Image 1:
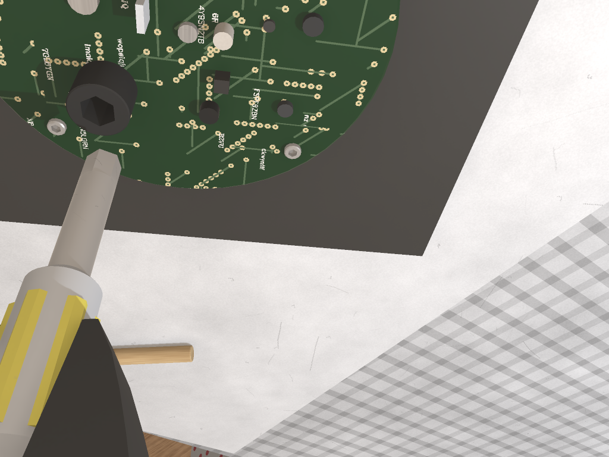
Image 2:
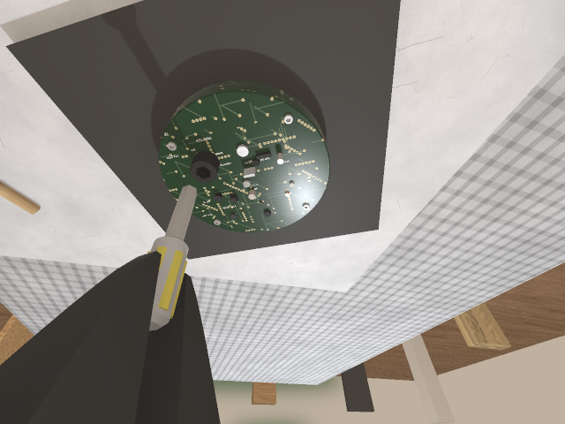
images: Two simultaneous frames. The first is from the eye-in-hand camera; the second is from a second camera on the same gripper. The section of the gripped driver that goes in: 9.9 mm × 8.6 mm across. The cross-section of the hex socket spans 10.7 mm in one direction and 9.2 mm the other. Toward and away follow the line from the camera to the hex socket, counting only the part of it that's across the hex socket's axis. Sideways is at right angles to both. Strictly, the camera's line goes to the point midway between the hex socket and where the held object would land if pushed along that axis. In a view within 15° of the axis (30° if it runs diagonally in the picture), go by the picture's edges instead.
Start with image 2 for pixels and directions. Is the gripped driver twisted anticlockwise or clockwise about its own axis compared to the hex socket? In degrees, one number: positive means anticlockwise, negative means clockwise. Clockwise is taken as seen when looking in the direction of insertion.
10
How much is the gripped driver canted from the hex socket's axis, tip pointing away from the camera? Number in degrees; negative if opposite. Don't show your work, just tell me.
0
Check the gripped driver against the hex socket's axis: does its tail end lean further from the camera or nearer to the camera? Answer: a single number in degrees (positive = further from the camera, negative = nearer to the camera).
0
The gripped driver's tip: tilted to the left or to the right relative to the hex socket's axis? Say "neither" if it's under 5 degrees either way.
neither
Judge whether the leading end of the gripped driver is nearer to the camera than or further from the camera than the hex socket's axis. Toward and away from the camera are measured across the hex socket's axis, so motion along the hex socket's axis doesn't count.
further
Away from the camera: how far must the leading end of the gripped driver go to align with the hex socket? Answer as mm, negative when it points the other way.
-8.2
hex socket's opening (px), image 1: [97, 111]
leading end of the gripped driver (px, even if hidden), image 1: [104, 160]
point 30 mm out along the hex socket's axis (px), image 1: [71, 180]
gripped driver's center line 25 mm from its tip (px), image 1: [84, 223]
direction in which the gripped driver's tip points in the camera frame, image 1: [-0.03, -0.73, 0.69]
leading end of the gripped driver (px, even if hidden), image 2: [190, 190]
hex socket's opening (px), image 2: [203, 172]
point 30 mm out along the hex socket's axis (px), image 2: [194, 203]
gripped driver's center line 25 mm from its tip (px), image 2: [181, 217]
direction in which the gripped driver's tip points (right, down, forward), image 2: [-0.02, -0.73, 0.68]
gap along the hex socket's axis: 11.4 mm
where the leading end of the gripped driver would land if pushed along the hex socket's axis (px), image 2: [193, 179]
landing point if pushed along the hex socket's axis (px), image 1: [113, 136]
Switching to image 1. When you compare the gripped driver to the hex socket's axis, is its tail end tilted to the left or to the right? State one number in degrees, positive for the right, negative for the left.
0
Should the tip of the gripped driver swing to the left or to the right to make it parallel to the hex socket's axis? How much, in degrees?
0 degrees
